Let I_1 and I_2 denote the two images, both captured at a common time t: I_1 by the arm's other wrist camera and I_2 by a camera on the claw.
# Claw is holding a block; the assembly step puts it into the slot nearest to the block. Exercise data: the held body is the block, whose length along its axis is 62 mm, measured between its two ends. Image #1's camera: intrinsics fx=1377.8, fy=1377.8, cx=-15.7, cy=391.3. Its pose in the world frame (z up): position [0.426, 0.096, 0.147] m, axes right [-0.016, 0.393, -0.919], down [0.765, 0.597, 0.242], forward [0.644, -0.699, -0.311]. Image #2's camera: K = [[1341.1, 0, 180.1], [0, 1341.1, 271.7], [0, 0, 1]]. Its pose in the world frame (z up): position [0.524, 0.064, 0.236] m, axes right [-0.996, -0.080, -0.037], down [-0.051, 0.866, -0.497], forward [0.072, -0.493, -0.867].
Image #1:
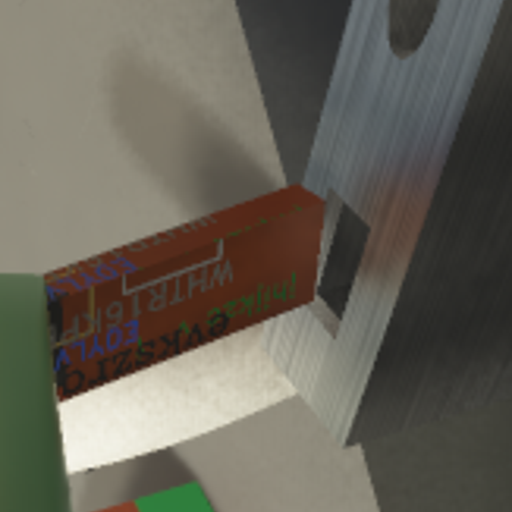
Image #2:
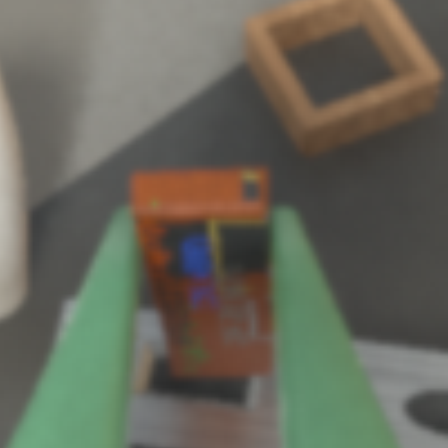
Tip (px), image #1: (310, 241)
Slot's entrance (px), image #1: (332, 264)
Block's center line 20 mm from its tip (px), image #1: (192, 286)
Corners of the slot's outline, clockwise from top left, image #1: (333, 202), (360, 231), (331, 324), (306, 295)
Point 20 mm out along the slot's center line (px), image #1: (207, 296)
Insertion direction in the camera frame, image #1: [0.92, -0.24, 0.31]
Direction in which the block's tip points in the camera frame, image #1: [0.86, -0.34, 0.37]
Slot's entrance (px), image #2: (198, 375)
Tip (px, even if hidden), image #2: (223, 360)
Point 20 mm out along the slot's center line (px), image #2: (195, 318)
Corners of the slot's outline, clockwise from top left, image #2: (152, 350), (252, 365), (246, 401), (144, 386)
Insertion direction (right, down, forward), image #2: [0.04, 0.50, 0.87]
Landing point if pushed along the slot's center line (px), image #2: (224, 370)
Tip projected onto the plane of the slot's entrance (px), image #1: (332, 235)
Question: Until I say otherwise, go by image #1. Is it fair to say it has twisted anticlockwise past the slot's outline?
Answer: Yes
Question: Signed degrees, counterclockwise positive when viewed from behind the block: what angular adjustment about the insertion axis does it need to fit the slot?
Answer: -10
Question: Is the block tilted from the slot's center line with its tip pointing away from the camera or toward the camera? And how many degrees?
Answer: 4° away
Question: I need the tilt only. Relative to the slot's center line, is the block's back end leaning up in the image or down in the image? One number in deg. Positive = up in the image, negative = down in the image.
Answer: -6
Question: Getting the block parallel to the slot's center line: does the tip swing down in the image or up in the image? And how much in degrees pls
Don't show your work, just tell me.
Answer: 6° down
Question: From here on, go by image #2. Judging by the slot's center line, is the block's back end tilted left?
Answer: Yes
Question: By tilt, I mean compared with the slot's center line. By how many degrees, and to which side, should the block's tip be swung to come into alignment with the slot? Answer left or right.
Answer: 3 degrees, left
